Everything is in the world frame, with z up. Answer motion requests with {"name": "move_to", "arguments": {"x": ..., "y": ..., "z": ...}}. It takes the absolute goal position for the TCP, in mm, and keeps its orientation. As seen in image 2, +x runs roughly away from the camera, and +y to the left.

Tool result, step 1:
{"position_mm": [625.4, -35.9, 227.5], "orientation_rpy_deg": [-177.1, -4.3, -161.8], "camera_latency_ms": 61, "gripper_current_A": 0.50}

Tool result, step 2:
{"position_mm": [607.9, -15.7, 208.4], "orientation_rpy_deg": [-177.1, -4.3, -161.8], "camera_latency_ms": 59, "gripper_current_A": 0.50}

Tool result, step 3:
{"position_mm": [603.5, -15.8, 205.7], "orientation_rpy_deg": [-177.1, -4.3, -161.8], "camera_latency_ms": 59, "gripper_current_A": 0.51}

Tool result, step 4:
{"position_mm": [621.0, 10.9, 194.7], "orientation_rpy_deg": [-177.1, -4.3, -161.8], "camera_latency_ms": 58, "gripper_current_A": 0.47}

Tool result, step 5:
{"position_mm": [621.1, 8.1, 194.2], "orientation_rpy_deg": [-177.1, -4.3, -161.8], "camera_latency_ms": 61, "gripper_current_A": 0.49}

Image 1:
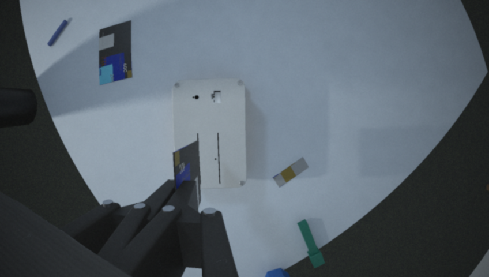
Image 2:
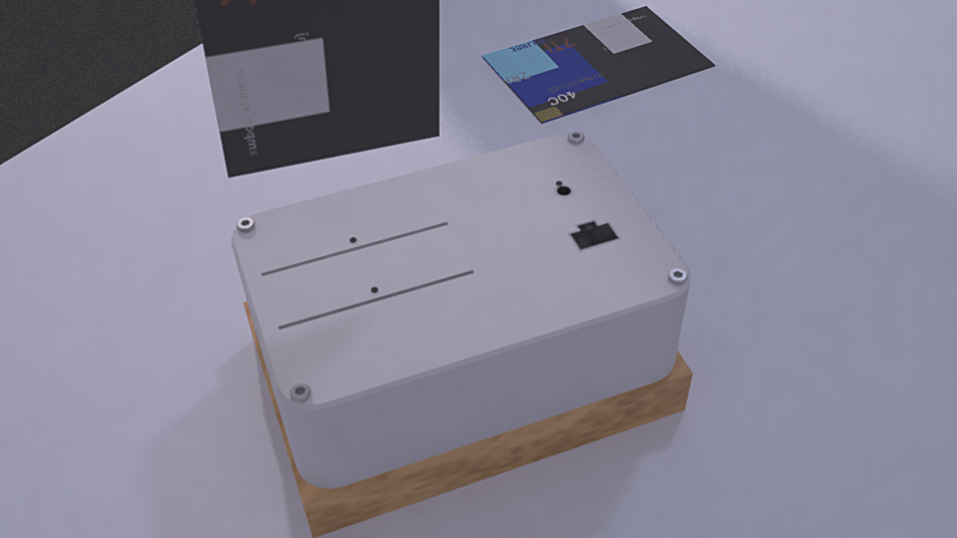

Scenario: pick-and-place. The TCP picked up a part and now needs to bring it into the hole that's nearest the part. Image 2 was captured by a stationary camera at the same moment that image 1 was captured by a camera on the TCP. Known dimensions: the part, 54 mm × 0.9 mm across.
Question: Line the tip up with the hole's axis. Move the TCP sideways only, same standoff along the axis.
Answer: {"name": "move_to", "arguments": {"x": 626.4, "y": 7.4, "z": 194.2}}

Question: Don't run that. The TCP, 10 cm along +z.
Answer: {"name": "move_to", "arguments": {"x": 621.1, "y": 8.1, "z": 294.2}}
